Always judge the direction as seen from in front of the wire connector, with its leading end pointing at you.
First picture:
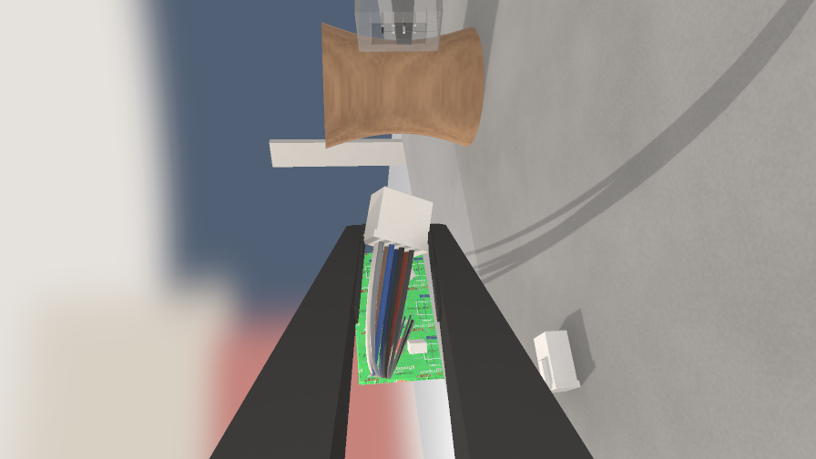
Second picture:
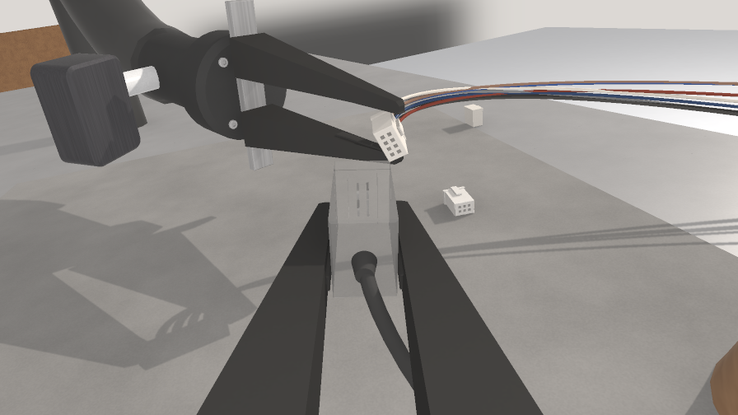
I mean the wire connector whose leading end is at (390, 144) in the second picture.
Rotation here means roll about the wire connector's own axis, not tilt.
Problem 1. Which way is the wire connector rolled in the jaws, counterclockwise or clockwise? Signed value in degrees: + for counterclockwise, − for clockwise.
27
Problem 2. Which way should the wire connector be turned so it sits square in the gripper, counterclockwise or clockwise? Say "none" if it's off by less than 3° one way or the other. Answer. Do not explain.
Clockwise
